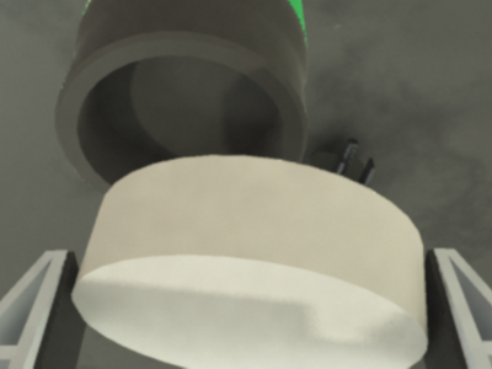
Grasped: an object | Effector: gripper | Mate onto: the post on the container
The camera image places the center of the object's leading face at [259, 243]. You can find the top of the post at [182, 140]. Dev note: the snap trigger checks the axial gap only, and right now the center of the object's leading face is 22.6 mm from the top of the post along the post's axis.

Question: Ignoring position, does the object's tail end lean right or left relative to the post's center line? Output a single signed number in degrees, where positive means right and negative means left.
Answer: -6.6
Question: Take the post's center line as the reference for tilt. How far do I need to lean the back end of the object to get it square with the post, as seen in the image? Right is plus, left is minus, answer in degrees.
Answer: 6.6°
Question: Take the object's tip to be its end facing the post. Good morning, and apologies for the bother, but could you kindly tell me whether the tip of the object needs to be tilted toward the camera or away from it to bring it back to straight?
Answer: Away
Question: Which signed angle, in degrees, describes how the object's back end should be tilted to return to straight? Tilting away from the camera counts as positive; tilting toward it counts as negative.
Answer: -13.2°
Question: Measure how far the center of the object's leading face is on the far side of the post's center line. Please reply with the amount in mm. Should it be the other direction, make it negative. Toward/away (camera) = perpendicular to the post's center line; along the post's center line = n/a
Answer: 0.0
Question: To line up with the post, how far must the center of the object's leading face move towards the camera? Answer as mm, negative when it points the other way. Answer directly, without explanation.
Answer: 0.0
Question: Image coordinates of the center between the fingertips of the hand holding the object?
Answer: [252, 280]
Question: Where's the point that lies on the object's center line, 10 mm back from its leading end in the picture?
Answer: [250, 306]
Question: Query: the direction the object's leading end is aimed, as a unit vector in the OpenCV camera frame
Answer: [0.12, -0.75, 0.65]
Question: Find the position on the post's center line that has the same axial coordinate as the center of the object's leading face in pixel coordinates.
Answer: [168, 239]
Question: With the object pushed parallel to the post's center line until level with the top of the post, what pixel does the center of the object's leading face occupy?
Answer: [258, 144]
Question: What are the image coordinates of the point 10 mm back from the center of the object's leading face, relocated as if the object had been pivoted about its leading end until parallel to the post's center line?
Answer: [259, 299]
